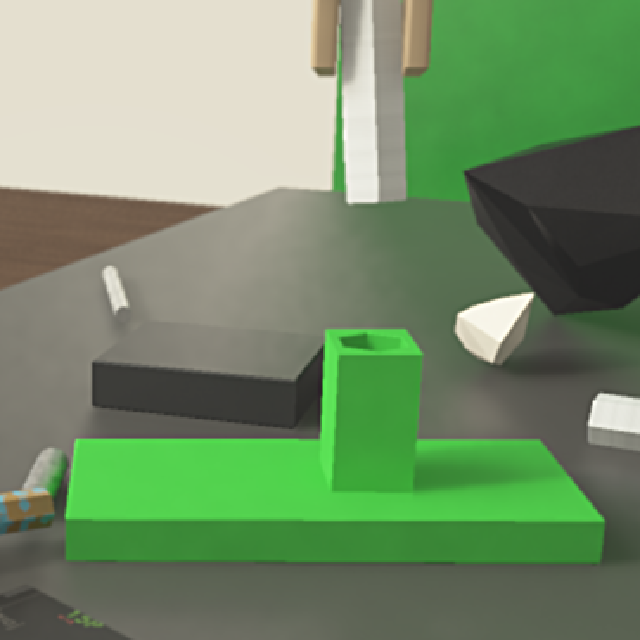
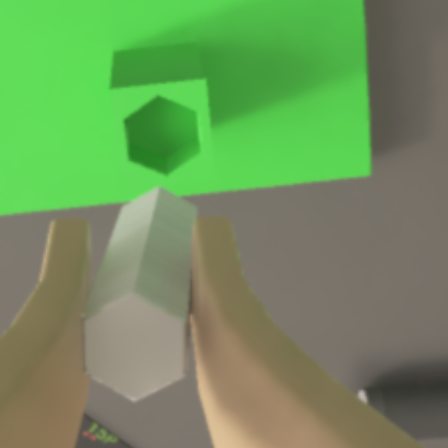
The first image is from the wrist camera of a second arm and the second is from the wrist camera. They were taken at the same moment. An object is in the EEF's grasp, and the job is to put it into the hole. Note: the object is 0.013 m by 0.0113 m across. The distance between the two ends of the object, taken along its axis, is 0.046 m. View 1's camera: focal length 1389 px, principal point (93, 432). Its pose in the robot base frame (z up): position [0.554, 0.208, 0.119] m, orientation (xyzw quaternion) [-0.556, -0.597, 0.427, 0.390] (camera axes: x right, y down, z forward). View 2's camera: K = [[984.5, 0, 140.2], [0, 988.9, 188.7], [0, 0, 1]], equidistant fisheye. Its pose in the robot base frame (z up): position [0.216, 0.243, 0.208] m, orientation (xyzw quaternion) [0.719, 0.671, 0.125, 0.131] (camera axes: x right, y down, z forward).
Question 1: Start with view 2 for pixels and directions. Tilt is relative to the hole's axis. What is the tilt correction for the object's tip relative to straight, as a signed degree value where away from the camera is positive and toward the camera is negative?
-7°

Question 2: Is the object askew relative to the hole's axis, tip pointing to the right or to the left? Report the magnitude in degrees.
Right, 4 degrees

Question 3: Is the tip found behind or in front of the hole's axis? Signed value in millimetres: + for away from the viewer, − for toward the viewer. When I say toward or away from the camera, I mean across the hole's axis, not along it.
+4.6

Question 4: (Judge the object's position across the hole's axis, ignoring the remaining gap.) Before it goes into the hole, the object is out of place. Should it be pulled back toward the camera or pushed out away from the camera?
Pulled back

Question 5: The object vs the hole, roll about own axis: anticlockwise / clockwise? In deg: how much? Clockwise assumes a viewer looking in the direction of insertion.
Clockwise, 6 degrees

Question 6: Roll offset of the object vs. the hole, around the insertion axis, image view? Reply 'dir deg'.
cw 6
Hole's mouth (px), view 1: (372, 341)
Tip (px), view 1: (376, 201)
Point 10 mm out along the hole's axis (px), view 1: (375, 295)
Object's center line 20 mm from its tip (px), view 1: (372, 99)
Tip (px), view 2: (160, 226)
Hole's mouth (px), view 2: (163, 136)
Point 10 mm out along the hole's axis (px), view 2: (164, 154)
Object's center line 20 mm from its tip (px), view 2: (151, 269)
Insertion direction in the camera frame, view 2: [0.00, -0.36, 0.93]
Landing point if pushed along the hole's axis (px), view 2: (156, 160)
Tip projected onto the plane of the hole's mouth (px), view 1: (368, 347)

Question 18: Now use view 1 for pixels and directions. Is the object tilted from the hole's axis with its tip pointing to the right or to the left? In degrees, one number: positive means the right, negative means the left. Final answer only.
+5
